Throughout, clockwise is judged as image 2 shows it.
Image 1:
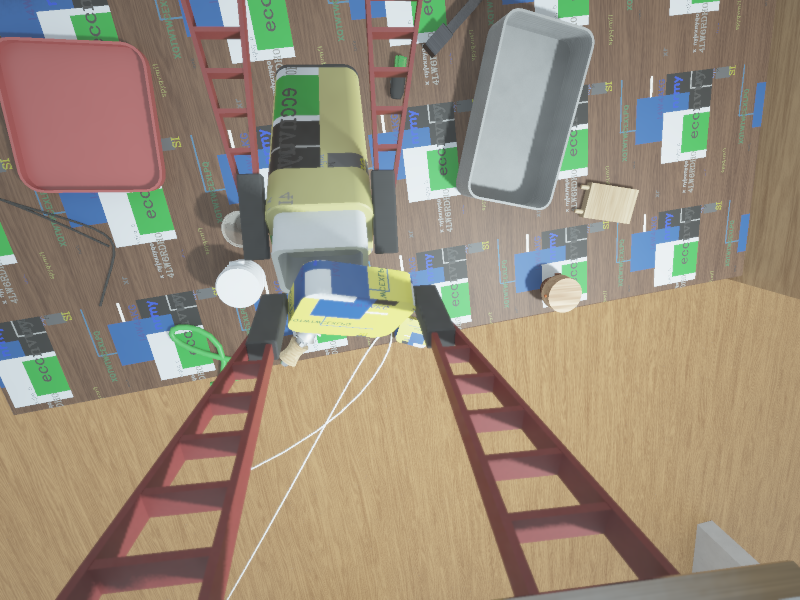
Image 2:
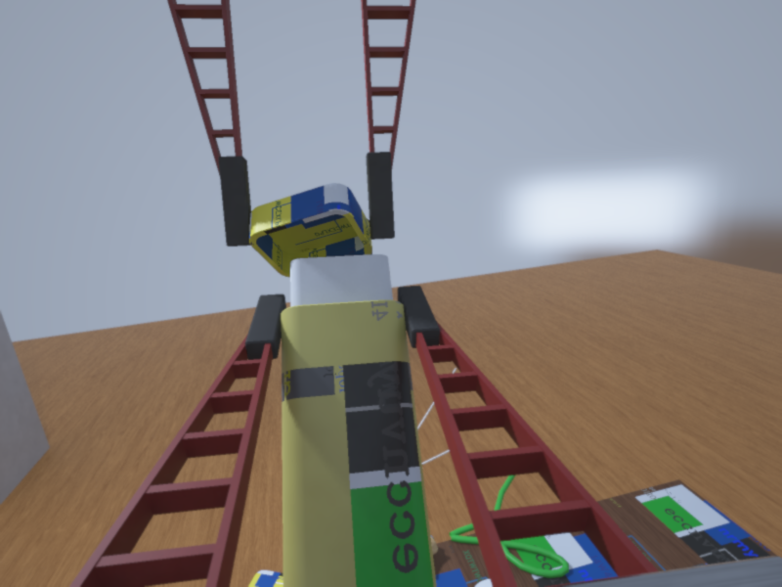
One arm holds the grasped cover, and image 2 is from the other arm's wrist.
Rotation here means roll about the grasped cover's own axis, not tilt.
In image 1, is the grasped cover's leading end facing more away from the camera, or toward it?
away
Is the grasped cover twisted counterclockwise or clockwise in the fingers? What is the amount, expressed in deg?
counterclockwise, 21 degrees
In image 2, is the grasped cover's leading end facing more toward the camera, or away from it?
toward
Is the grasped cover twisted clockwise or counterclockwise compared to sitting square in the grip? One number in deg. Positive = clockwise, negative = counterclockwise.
-21
